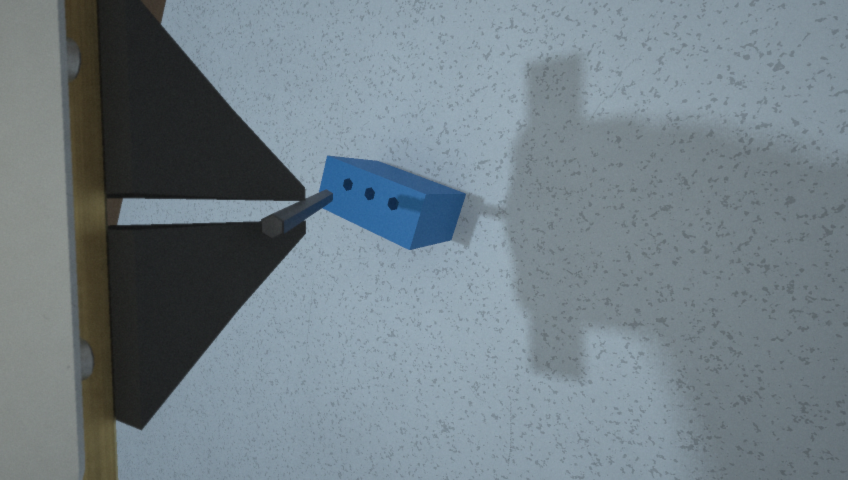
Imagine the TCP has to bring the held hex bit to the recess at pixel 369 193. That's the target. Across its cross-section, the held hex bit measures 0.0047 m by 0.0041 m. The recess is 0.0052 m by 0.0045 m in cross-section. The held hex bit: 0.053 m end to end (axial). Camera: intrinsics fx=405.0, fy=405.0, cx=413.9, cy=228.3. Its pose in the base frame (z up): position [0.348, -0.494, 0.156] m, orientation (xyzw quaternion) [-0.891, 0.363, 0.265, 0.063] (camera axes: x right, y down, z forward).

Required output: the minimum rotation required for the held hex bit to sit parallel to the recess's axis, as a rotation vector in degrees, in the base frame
[-27, -19, 0]
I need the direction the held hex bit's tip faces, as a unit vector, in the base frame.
[-0.32, 0.45, -0.83]
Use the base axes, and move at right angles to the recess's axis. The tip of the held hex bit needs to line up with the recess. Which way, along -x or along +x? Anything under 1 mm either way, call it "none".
-x
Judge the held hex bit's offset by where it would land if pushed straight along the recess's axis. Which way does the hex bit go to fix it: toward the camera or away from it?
Away from the camera, 6 mm.
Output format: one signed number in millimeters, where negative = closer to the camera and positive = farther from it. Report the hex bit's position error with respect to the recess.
-6
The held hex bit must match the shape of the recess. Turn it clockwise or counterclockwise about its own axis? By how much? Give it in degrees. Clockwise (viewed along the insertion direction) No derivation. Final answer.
Clockwise, 13°
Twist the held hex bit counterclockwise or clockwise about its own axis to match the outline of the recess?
Clockwise
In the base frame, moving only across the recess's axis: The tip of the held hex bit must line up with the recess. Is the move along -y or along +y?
+y
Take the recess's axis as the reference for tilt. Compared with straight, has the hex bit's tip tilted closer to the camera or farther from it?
Farther from the camera.
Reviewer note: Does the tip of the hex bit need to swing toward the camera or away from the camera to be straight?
The tip needs to swing 33° toward the camera.
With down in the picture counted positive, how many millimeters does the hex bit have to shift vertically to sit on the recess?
-1 mm
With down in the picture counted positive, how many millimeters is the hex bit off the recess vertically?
1 mm
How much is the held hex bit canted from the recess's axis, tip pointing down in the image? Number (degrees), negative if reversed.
-5
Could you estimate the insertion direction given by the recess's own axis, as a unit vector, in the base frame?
[0.00, 0.00, -1.00]
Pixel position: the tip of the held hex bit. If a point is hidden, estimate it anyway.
[326, 196]
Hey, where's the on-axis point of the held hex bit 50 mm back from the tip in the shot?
[277, 223]
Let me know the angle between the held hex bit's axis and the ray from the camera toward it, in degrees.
12°
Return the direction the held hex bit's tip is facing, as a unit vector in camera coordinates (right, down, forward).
[-0.03, -0.18, 0.98]
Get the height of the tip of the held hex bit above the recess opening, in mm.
30 mm
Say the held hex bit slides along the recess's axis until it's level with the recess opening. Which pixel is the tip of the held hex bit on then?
[383, 195]
